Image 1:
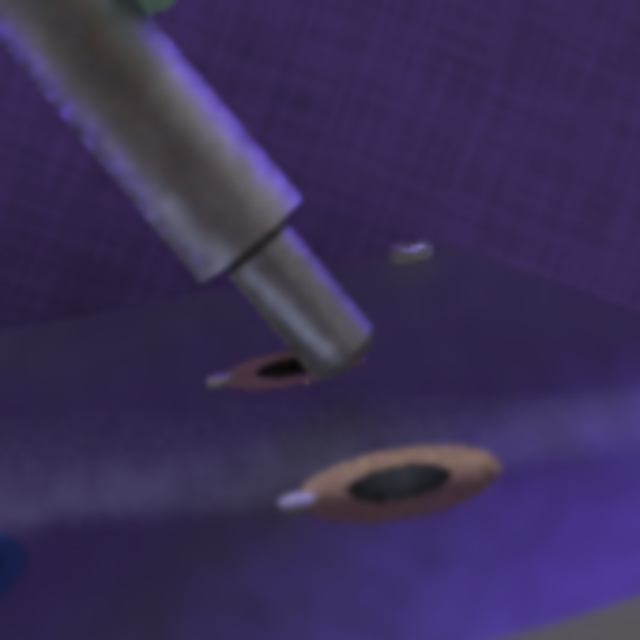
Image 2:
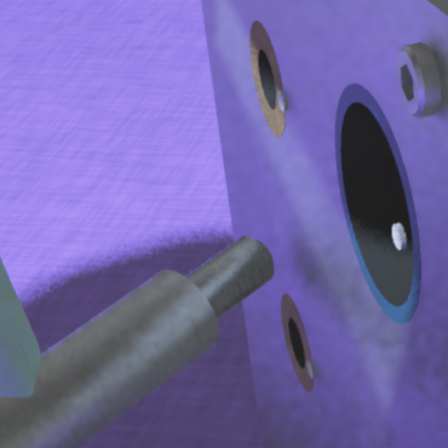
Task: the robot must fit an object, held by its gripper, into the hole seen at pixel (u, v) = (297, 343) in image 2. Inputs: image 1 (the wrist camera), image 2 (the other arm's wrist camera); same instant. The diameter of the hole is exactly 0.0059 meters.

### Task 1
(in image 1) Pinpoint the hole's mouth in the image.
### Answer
[292, 367]
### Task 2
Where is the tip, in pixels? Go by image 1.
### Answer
[349, 359]
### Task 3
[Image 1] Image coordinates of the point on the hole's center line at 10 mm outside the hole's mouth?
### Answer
[271, 242]
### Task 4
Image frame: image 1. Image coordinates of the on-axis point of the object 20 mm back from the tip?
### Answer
[168, 140]
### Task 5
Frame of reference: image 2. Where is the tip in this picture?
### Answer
[260, 254]
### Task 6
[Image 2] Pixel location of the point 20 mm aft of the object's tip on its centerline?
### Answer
[121, 356]
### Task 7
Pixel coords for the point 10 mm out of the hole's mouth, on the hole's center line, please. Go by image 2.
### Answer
[209, 364]
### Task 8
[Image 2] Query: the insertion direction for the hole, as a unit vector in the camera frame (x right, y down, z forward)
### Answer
[0.92, -0.25, 0.31]
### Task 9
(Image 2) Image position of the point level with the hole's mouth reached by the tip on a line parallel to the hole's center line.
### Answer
[281, 250]
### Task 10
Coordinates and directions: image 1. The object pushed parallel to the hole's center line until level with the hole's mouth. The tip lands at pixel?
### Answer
[354, 390]
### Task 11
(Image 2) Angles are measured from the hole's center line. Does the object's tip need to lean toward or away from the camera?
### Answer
It needs to lean toward the camera.
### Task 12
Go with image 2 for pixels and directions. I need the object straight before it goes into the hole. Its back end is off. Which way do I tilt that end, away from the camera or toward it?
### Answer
Away from the camera.
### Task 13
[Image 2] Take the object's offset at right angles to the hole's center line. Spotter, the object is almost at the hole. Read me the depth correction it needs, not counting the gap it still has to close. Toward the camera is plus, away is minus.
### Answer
-3.2 mm
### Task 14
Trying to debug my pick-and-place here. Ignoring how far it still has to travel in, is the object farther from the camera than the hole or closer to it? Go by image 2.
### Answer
Closer
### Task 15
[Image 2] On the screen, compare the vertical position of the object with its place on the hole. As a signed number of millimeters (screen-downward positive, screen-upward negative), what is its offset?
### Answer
-10.2 mm
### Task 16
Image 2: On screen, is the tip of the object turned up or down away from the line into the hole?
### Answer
up
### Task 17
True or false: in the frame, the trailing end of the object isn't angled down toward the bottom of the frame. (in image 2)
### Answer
False
